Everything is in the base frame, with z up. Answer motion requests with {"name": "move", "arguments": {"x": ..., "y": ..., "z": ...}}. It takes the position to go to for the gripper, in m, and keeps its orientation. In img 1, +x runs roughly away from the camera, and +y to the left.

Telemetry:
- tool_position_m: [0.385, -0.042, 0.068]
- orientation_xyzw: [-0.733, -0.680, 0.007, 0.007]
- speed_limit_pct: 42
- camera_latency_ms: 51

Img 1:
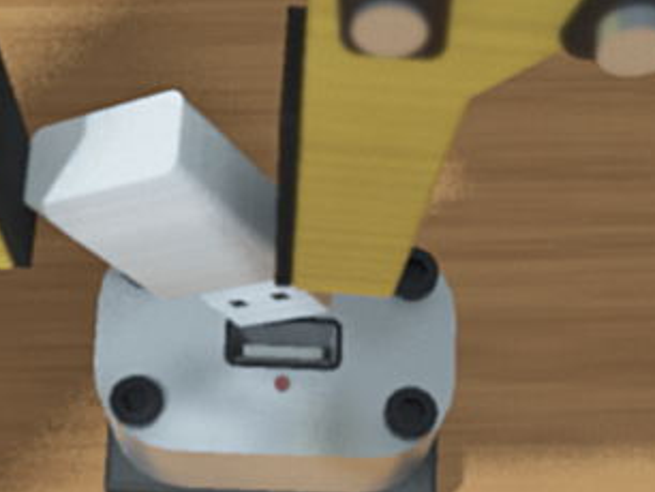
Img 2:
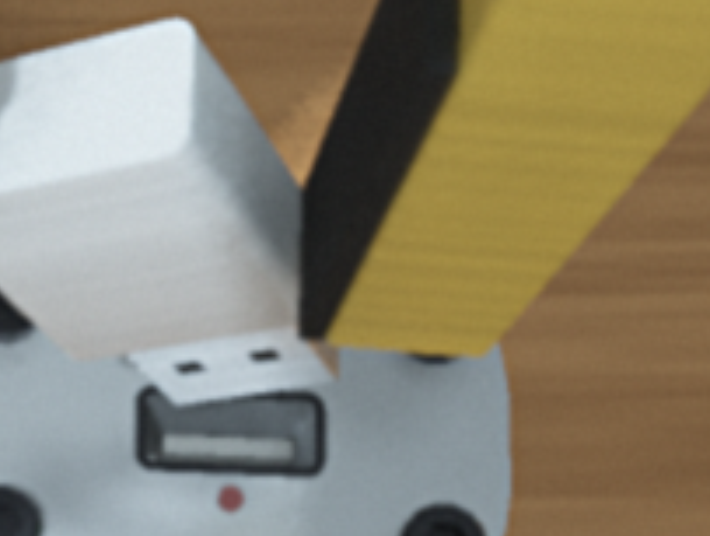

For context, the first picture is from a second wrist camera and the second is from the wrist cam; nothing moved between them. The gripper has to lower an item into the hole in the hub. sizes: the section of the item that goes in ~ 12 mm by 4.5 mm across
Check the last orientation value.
[-0.733, -0.680, 0.007, 0.007]
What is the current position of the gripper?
[0.385, -0.042, 0.068]
